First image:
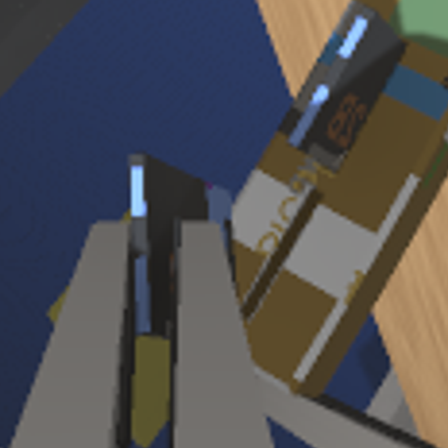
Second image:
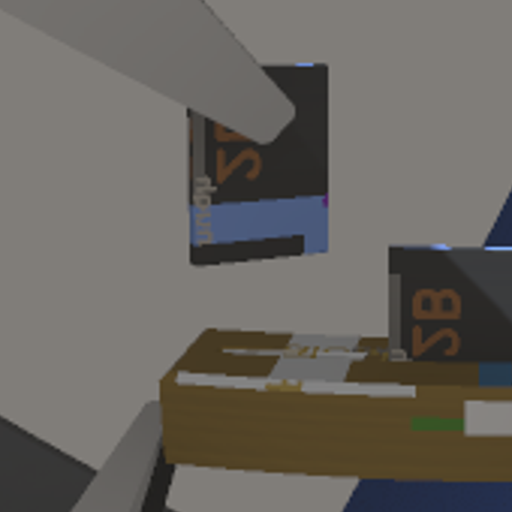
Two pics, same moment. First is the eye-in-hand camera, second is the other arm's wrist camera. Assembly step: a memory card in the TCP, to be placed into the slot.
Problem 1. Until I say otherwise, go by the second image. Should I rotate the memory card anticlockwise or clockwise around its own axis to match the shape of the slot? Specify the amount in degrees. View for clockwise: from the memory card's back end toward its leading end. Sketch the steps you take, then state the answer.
Across its leading end, its midline runs from (192, 265) to (325, 251)
Matched to the slot, that would run from (191, 254) to (332, 261)
So it's rolled about 36° anticlockwise
Final answer: Clockwise, 36°
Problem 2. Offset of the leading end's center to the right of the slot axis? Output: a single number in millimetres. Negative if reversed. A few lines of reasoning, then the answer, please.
Leading end at (260, 258), slot at (291, 353)
Gap along the axis ≈ 16.5 mm
Pushed straight in, it lands at (263, 352)
Its miss has a component of 27.9 px to the left
Scale that way ≈ 5.93 px/mm
Offset = 27.9 / 5.93 = 4.7 mm
Final answer: -4.7
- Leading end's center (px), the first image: (229, 269)
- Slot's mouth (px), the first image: (278, 254)
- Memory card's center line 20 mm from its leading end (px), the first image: (176, 254)
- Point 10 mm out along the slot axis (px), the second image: (289, 296)
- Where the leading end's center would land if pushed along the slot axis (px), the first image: (266, 280)
